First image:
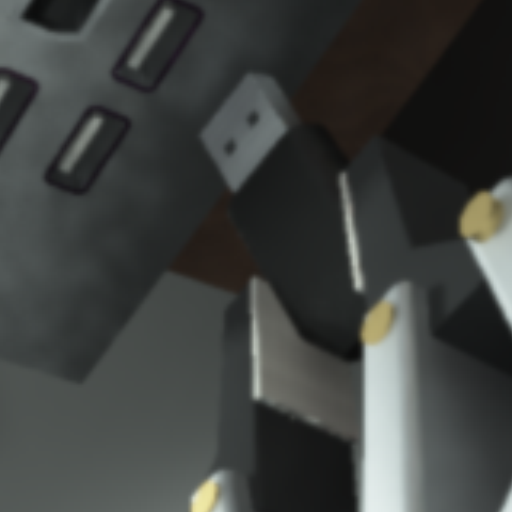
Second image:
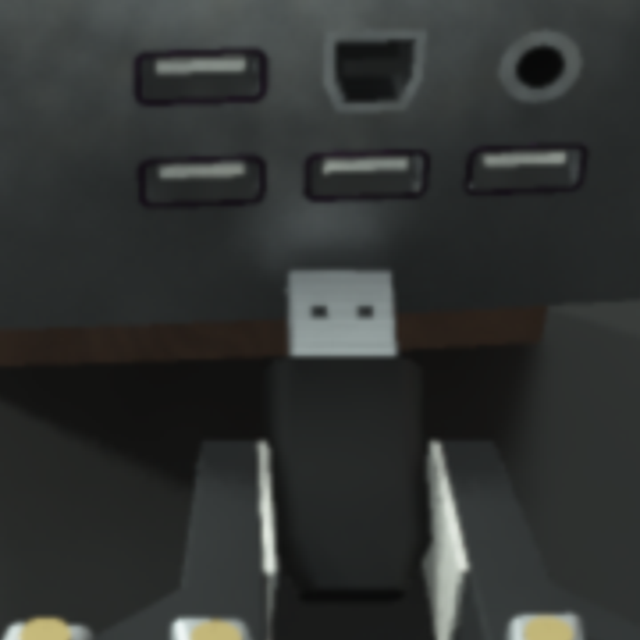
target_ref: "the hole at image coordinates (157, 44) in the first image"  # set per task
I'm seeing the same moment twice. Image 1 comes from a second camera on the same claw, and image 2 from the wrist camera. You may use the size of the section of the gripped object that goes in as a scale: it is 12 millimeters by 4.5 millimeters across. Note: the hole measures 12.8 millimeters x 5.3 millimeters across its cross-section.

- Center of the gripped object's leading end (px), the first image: (235, 106)
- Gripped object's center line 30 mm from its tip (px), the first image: (341, 274)
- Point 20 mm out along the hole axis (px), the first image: (183, 133)
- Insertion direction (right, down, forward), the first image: [-0.18, -0.47, 0.86]
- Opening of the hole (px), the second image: (366, 175)
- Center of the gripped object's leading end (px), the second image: (338, 279)
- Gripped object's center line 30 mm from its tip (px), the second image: (349, 515)
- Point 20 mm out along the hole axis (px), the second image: (392, 289)
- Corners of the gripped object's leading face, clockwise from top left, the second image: (289, 269), (390, 270), (386, 289), (286, 289)
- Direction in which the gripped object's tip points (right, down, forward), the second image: [0.01, -0.82, 0.58]
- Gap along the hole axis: 2 mm
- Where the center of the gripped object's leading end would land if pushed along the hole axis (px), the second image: (336, 268)
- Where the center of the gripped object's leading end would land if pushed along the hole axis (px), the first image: (232, 97)
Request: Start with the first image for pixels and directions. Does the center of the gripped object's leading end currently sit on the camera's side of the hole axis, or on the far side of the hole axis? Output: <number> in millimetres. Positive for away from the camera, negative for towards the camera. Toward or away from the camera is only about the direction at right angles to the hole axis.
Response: 12
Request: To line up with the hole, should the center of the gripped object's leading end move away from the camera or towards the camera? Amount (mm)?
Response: Towards, 12 mm
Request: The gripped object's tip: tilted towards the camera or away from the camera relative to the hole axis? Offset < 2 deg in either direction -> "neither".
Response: Towards
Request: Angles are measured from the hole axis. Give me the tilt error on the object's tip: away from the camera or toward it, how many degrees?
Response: Toward the camera, 16.1°
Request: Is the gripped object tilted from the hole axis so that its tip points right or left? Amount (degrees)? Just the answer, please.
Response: Left, 10.4 deg
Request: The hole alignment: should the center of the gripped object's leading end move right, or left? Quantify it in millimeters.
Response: Left, 7 mm
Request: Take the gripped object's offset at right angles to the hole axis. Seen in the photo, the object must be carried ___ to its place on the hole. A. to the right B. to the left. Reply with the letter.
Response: B
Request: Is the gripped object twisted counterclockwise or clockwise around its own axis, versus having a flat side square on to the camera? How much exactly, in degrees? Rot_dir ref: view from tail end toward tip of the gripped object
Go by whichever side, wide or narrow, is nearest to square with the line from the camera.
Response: Counterclockwise, 31.6 deg
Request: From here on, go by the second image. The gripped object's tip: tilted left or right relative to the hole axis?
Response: Right
